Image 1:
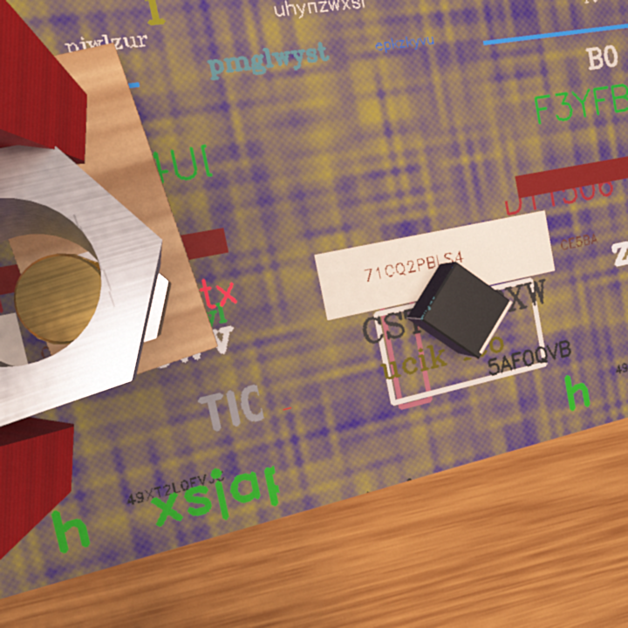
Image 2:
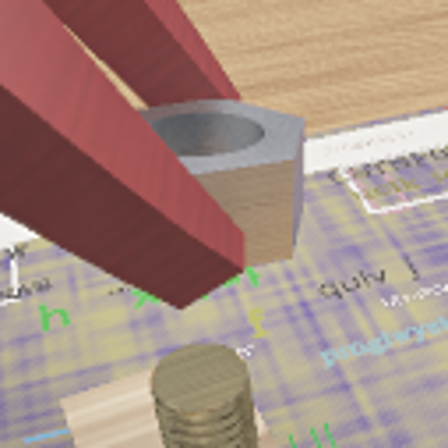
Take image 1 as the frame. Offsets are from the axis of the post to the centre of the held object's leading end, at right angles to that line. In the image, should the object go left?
Yes

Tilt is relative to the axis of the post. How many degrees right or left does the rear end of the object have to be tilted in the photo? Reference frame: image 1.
6° left.

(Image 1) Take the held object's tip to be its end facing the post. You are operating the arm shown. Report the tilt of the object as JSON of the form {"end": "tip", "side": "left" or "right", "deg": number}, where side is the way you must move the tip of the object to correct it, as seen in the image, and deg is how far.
{"end": "tip", "side": "right", "deg": 6}

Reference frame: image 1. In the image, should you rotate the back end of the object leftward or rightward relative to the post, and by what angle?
Leftward, 6°

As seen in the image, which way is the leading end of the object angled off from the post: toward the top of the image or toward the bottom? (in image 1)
bottom

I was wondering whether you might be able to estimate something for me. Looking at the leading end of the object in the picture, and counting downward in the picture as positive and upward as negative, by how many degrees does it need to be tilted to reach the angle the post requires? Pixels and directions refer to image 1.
-8°

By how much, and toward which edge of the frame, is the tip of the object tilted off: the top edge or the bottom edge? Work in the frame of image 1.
8° toward the bottom edge
